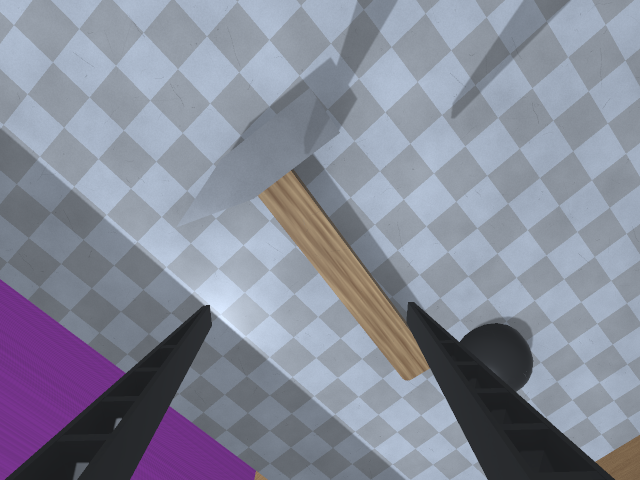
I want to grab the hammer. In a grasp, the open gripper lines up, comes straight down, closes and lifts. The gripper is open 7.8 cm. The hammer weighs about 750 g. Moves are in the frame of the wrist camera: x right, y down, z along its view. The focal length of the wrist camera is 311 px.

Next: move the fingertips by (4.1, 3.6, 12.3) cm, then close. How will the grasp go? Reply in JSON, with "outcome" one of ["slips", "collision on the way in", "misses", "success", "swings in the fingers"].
{"outcome": "swings in the fingers"}

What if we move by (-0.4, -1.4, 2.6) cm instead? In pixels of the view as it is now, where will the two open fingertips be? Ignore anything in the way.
(221, 272) and (383, 270)

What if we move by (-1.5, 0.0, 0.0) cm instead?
(173, 315) and (369, 312)

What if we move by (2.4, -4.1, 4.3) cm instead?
(284, 219) and (429, 218)

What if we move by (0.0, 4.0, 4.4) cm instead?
(239, 369) and (384, 366)

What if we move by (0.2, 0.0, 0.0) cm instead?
(215, 315) and (411, 312)

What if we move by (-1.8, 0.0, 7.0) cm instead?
(221, 287) and (346, 286)

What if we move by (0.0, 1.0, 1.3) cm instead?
(221, 331) and (399, 328)

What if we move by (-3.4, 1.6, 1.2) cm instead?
(141, 345) and (321, 342)
